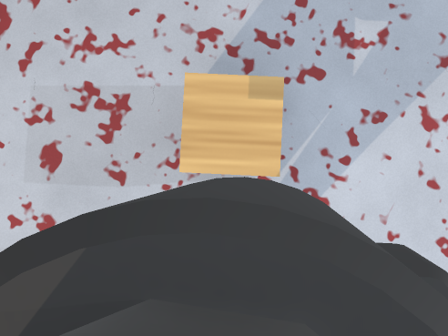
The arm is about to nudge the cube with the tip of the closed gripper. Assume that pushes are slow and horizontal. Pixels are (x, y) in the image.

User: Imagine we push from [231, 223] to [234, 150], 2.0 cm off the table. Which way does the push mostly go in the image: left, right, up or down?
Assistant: up

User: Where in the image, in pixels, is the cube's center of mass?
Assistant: [235, 127]

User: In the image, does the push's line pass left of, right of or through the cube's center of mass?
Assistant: Through it

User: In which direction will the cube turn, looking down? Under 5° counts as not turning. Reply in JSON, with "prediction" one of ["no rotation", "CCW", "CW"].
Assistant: {"prediction": "no rotation"}
